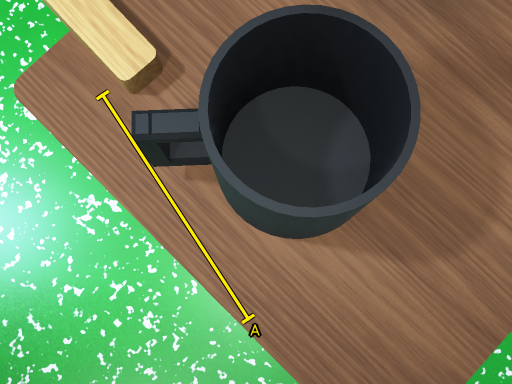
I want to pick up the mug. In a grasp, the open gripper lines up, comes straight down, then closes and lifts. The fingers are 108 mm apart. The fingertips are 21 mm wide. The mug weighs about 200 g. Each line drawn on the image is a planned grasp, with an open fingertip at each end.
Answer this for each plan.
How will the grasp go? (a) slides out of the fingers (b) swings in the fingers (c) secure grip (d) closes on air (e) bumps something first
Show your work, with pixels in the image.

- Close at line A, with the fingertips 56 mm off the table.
Open fingertips: (102, 95) and (248, 318)
Way in: clear.
The fingers overlap it by 12 mm from their tips.
Width at the pads: 14 mm
Once gripped, the pads press on it head-on.
Weight: about 200 g
Center of mass: (287, 141), 58 mm horizontally from the middle of where it's gripped
The pads can hold that.
Answer: c
